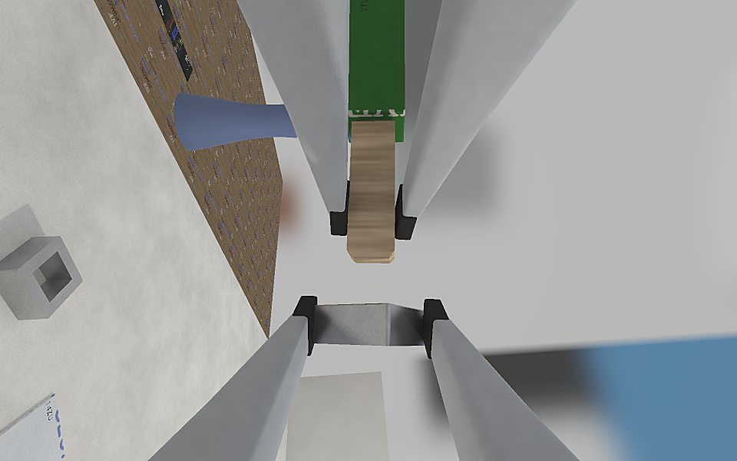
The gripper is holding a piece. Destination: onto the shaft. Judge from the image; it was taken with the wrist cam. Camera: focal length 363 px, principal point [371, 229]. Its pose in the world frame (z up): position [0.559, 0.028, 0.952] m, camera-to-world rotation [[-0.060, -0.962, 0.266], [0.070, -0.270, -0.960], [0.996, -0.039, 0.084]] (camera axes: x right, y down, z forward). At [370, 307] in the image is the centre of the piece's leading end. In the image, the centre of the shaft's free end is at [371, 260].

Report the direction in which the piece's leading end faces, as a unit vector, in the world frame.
[1.00, -0.02, 0.09]
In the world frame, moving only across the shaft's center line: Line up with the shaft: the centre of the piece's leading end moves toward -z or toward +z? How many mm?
0.0 mm
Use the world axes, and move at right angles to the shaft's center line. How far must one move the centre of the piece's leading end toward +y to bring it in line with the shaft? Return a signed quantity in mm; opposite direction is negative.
0.4
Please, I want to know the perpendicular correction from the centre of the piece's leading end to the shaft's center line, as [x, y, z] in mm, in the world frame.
[0.0, 0.4, 0.0]
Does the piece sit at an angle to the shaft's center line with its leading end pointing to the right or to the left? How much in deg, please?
0 degrees
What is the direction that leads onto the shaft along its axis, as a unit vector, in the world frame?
[1.00, 0.00, 0.08]
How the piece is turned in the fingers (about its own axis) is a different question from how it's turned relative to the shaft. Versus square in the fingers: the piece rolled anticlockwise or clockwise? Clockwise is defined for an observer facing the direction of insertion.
anticlockwise
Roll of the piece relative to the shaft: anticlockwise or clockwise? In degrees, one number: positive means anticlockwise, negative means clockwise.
26
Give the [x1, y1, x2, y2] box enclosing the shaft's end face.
[352, 256, 389, 263]
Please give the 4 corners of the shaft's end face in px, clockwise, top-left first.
[352, 256], [389, 256], [389, 263], [356, 263]
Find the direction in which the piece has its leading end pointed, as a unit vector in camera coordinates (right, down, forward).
[0.02, -0.96, 0.29]
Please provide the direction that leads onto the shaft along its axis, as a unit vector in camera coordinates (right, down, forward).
[0.02, -0.96, 0.27]
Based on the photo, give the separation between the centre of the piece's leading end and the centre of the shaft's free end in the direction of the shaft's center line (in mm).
17.8
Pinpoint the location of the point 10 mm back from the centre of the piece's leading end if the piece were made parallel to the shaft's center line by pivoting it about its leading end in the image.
[370, 336]
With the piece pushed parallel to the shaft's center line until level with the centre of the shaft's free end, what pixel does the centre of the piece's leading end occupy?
[371, 260]
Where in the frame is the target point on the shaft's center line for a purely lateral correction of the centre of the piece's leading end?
[370, 307]
